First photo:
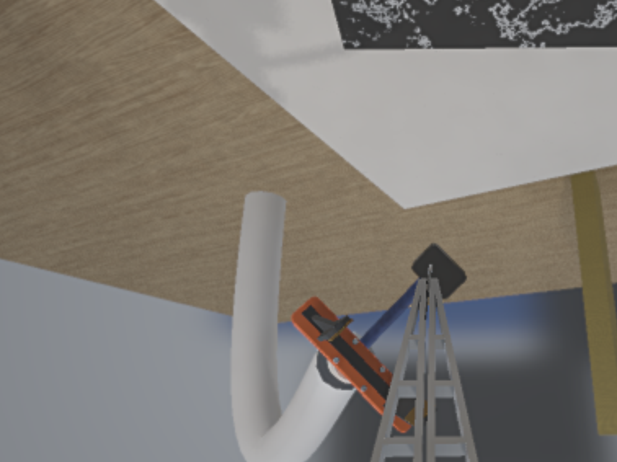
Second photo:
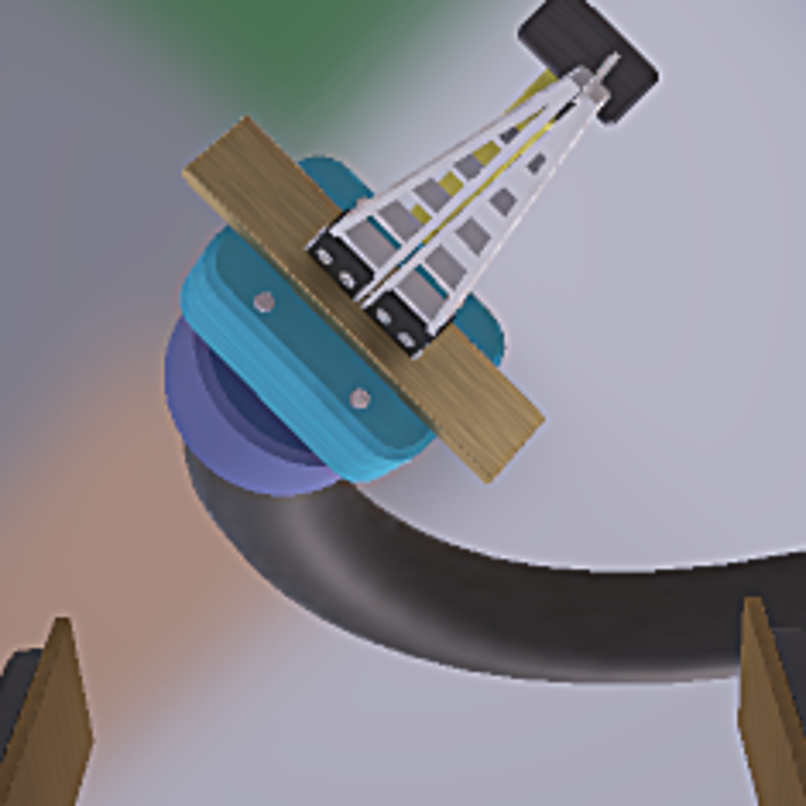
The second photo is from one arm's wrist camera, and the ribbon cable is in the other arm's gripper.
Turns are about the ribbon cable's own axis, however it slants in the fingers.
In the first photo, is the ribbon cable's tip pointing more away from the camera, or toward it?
Away
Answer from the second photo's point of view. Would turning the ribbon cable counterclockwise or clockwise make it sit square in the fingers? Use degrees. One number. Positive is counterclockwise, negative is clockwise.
-7
